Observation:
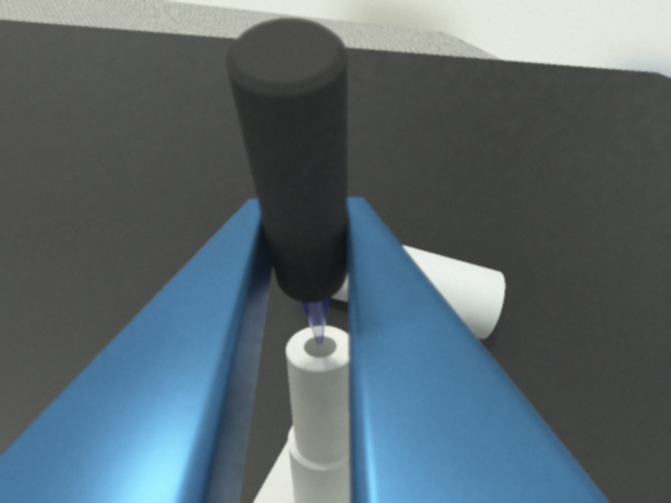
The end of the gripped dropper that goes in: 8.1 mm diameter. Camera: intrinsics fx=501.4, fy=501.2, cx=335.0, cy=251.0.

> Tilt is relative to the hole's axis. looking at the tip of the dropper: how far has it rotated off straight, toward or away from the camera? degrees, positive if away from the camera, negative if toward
+26°
